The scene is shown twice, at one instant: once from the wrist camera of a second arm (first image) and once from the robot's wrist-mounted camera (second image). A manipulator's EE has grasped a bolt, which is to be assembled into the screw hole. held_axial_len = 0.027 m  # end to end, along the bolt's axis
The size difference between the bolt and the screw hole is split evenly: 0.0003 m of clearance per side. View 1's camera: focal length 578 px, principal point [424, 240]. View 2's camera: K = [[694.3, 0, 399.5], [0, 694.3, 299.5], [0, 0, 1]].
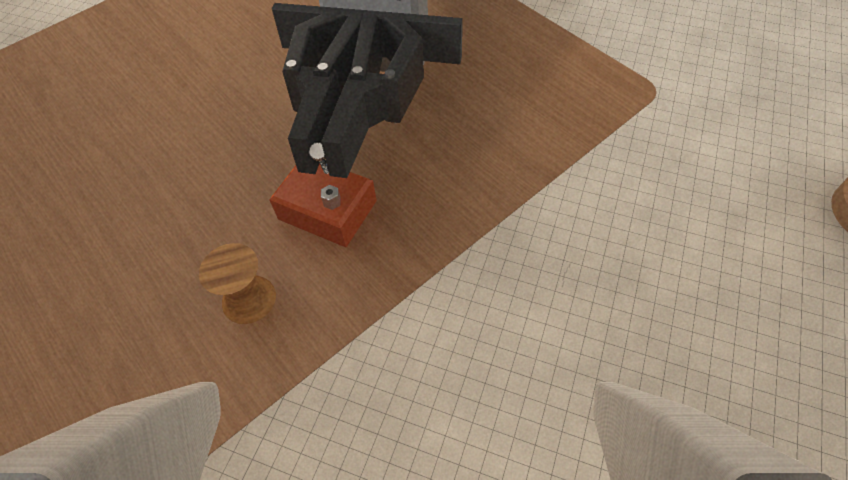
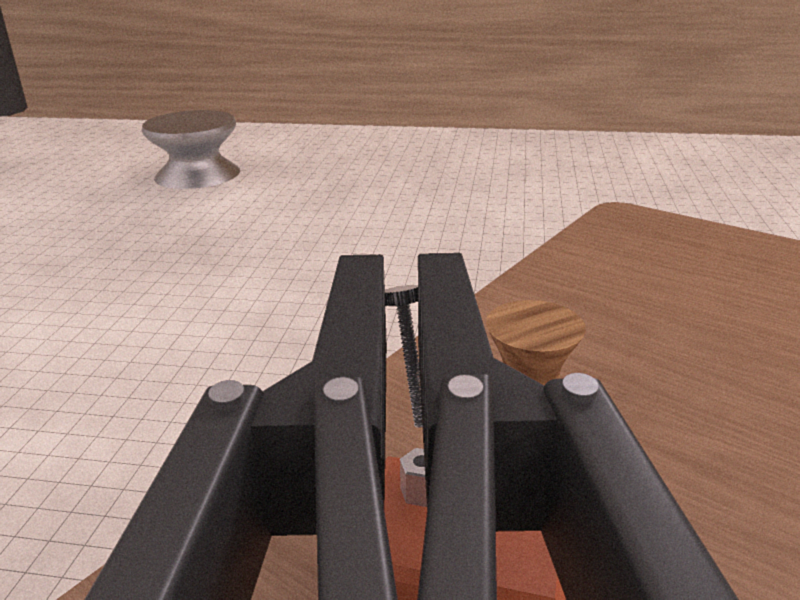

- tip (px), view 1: [326, 171]
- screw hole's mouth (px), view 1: [329, 191]
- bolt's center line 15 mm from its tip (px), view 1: [321, 160]
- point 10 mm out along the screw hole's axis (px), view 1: [325, 179]
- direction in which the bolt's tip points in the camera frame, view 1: [-0.03, 0.20, 0.98]
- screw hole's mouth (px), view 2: [421, 461]
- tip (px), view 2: [421, 425]
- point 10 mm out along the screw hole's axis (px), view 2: [421, 423]
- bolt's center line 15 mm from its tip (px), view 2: [410, 351]
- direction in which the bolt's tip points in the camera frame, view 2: [0.15, 0.98, 0.16]
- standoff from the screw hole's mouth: 1.2 cm
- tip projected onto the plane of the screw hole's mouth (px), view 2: [421, 471]
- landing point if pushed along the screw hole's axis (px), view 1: [331, 186]

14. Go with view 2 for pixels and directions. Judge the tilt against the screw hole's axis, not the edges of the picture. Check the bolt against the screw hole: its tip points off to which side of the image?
Right

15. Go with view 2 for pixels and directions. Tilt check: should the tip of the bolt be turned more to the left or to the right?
left

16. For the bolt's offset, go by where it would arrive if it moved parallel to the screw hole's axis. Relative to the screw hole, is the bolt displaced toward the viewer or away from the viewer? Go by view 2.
Toward the viewer

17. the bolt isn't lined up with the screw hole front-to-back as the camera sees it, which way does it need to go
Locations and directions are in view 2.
back, away from the camera

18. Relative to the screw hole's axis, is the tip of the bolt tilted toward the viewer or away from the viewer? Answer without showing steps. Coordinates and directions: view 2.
toward

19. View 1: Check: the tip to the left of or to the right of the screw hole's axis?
right
